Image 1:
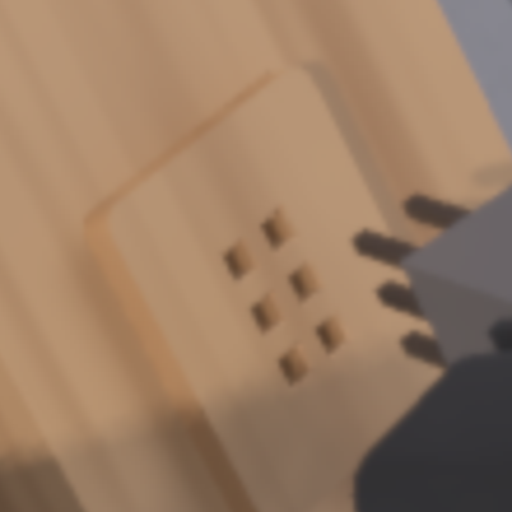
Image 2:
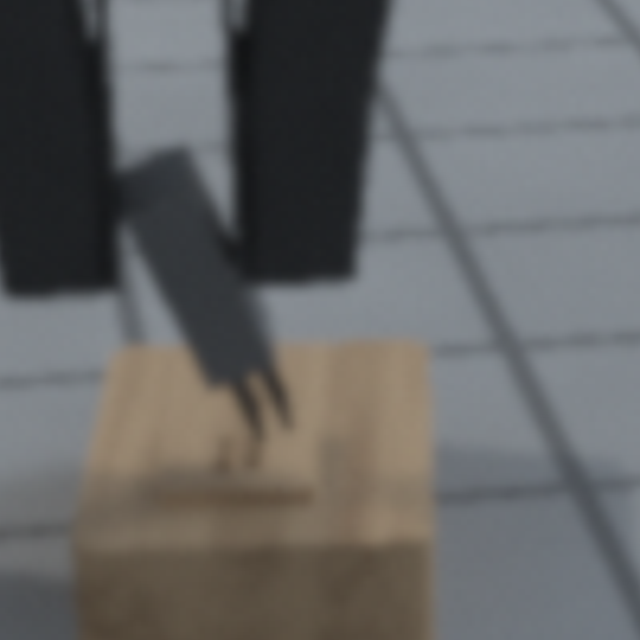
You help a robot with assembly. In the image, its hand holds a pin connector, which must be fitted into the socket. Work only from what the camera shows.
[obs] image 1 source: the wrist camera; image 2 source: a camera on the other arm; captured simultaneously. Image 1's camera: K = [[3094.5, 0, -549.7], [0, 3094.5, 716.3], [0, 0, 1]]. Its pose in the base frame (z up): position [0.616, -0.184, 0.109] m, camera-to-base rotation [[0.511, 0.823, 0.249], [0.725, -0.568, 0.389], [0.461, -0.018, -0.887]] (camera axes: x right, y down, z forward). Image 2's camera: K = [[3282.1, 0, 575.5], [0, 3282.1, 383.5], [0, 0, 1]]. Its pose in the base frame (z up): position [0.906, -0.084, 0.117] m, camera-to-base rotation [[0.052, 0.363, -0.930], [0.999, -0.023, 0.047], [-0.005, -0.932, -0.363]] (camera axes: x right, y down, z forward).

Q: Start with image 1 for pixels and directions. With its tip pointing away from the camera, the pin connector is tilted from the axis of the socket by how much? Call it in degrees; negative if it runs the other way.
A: 16
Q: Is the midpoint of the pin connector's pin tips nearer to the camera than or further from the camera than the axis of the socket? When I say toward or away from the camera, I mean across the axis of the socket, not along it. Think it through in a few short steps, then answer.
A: Image 1: tip at (410, 274), socket at (287, 298)
Image 2: tip at (273, 418), socket at (238, 453)
Let g be the gap along the axis, d the offset away from image 1's camera, and s the offset downward in image 1
s ≈ 0.0 mm
In image 1 it looks 4.9 mm out along the axis: 0.69 g + 0.73 d = 4.9
In image 2 it looks 2.8 mm out along the axis: 0.92 g - 0.17 d - 0.34 s = 2.8
Solving: g = 3.6 mm, d = 3.3 mm
Answer: Further
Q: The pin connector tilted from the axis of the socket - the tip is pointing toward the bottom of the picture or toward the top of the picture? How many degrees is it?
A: Up, 17°
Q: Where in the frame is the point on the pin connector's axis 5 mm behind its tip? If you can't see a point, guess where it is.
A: (478, 298)
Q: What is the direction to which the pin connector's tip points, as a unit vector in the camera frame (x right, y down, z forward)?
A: [-0.25, -0.32, 0.91]
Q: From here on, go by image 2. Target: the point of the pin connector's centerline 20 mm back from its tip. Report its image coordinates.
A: (174, 222)
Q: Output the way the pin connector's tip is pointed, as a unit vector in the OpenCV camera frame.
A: [0.35, 0.79, 0.51]
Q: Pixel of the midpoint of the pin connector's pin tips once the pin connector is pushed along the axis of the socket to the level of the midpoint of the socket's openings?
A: (275, 458)
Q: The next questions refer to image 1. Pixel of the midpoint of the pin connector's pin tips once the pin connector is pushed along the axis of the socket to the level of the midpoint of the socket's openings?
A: (347, 287)
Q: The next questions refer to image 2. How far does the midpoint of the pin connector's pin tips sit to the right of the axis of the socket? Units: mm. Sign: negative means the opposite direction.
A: 3.0
